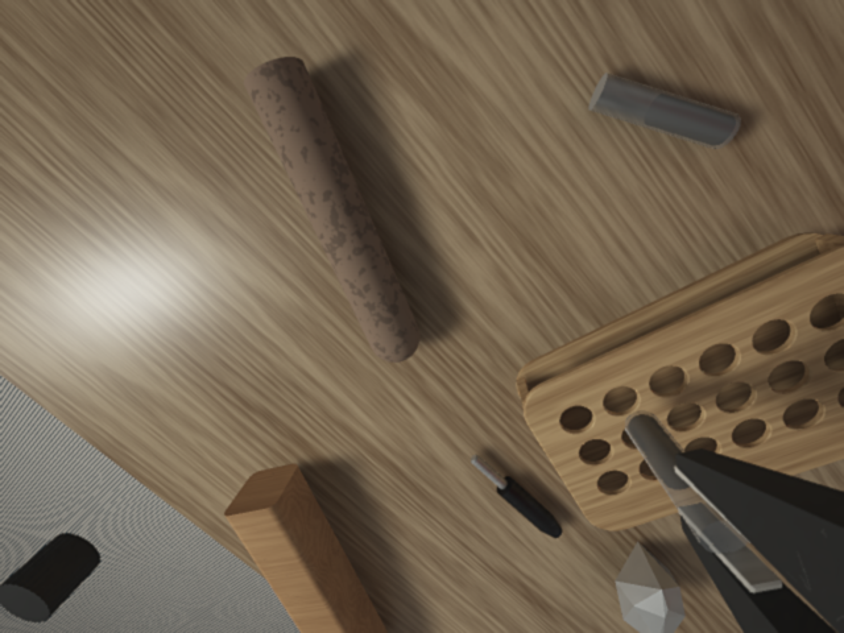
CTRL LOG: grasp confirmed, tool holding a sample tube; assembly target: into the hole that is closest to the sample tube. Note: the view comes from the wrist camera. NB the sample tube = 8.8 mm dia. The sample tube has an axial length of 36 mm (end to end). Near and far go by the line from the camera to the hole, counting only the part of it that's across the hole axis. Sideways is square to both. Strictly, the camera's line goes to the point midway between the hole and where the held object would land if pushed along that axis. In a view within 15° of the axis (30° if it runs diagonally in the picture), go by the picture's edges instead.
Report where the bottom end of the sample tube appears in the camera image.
[640, 422]
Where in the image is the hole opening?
[621, 401]
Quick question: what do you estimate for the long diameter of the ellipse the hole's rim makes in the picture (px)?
36 px
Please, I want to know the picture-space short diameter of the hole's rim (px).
28 px
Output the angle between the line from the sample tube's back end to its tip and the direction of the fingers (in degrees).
9 degrees
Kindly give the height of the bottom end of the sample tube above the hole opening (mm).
11.2 mm
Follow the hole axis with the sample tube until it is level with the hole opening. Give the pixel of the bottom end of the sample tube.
[624, 400]
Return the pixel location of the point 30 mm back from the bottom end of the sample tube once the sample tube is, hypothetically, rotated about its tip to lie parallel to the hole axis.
[704, 510]
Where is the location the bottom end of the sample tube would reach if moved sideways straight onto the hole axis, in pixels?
[637, 423]
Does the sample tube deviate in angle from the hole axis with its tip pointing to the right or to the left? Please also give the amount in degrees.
0 degrees
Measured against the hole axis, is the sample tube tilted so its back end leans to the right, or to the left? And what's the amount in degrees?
0 degrees
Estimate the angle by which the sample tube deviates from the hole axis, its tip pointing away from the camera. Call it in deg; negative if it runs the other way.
0
